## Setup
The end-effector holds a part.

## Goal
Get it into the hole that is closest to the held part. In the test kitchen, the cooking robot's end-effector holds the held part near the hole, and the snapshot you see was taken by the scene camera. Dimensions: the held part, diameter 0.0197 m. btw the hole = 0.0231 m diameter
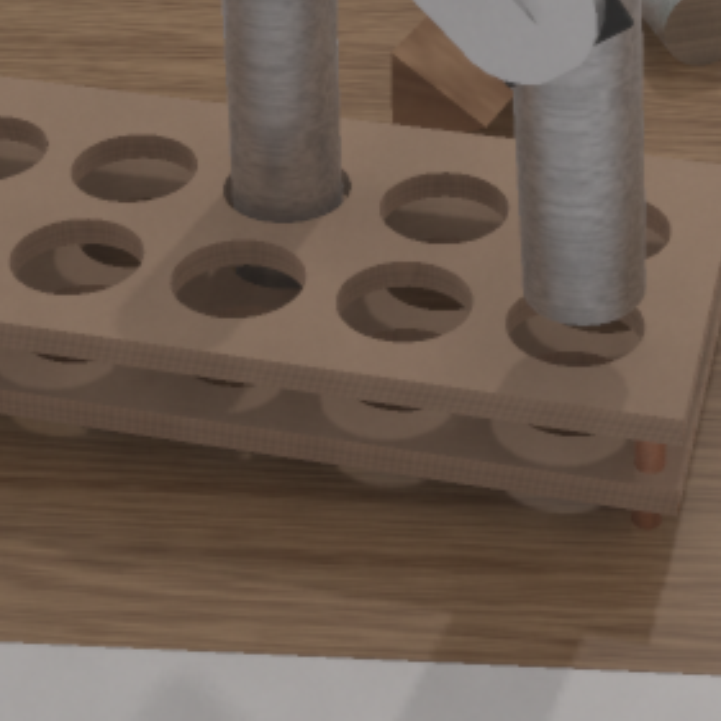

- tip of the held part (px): (584, 286)
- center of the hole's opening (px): (575, 324)
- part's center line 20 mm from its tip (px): (580, 184)
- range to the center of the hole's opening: 39.3 cm
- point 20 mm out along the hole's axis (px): (578, 223)
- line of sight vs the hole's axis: 54 deg
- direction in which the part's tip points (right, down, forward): [0.05, 0.85, 0.53]
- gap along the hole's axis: 12.2 mm
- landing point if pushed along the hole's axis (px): (582, 348)

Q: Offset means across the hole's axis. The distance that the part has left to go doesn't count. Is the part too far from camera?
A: No

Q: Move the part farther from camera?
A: Yes

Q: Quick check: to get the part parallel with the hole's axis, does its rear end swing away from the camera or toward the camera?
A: away

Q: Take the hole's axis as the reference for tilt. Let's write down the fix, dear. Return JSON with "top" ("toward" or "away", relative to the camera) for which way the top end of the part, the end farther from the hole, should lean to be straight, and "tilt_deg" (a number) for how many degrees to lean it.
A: {"top": "away", "tilt_deg": 2}

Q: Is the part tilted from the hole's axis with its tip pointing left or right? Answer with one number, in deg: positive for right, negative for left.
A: 3

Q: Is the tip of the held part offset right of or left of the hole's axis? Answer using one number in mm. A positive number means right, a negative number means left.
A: 1.3
